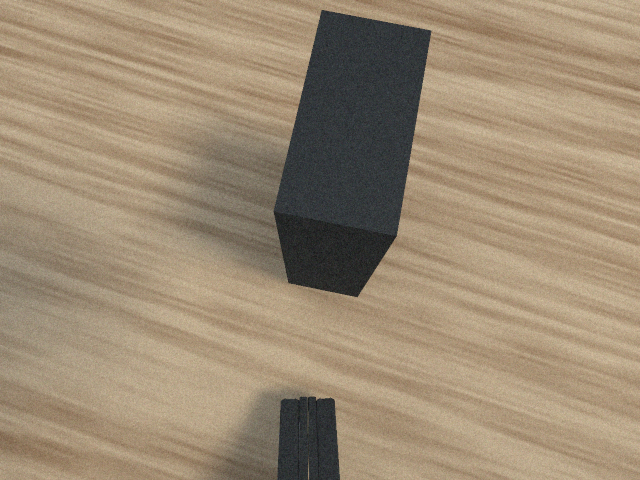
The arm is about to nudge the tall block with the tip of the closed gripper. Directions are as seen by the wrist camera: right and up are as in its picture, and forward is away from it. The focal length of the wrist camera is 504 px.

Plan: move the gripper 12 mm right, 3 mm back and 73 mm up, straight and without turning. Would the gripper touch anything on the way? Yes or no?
Yes

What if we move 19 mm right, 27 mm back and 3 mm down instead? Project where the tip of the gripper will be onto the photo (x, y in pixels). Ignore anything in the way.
(399, 476)
